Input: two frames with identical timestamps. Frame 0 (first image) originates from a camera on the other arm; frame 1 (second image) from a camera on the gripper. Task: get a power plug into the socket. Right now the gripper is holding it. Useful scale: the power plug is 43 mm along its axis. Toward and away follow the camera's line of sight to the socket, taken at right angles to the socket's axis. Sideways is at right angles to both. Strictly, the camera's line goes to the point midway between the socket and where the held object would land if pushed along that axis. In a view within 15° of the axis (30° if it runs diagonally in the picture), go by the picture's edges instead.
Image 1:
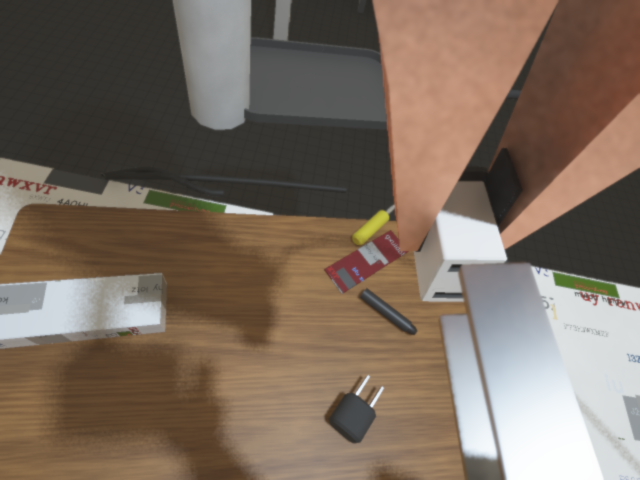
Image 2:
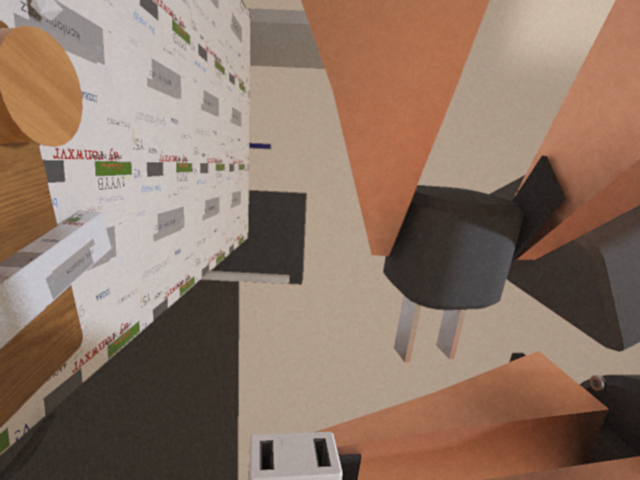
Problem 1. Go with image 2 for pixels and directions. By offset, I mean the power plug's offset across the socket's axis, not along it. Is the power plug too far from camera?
Yes

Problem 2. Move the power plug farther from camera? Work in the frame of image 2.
No

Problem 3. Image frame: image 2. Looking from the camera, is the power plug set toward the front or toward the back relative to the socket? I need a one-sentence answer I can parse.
It is set toward the back.

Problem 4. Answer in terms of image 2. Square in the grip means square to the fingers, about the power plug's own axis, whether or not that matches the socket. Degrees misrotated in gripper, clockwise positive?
-16°

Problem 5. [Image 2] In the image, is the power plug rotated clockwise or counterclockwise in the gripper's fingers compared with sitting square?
counterclockwise

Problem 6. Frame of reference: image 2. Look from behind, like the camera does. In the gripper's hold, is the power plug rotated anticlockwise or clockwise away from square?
It's rotated anticlockwise by 16 degrees.

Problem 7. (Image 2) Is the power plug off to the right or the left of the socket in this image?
The right

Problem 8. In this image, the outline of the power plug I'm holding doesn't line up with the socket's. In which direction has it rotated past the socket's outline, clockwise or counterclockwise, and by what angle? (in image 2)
Counterclockwise, 6°.

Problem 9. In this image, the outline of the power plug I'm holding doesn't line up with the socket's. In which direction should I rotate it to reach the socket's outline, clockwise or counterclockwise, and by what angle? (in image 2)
Clockwise, 6°.
